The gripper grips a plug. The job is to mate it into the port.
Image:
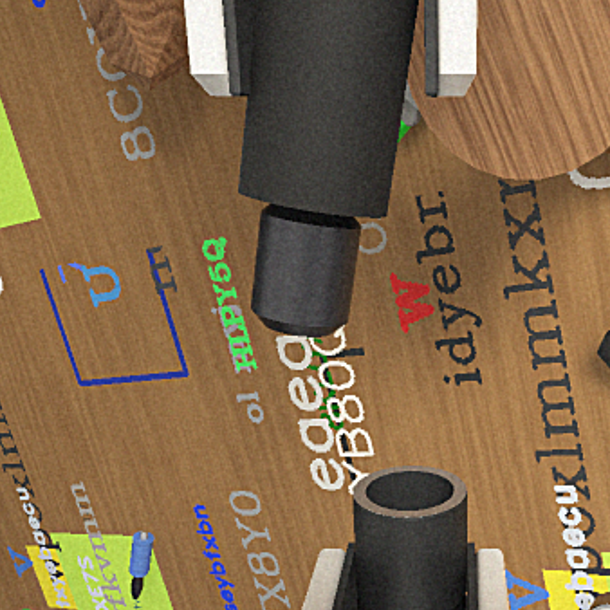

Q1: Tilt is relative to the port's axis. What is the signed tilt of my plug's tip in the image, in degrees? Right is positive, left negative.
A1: -10.3°

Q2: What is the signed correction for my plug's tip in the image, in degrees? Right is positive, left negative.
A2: 10.3°

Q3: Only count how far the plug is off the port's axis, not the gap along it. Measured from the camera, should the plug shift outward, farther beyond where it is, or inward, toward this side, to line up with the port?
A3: Outward

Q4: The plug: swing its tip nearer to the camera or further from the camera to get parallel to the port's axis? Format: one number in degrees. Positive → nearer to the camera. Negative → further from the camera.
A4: -2.3

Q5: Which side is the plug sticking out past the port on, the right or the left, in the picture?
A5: left

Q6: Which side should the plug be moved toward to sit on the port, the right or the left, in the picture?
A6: right
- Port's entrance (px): (410, 490)
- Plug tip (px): (298, 327)
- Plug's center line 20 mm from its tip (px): (320, 146)
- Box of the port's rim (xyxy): [365, 471, 453, 511]
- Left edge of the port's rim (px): (365, 492)
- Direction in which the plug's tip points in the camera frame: [-0.17, 0.94, 0.29]
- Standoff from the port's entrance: 25 mm
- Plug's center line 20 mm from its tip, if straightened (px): (286, 144)
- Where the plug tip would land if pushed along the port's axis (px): (311, 520)
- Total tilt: 10.5 degrees
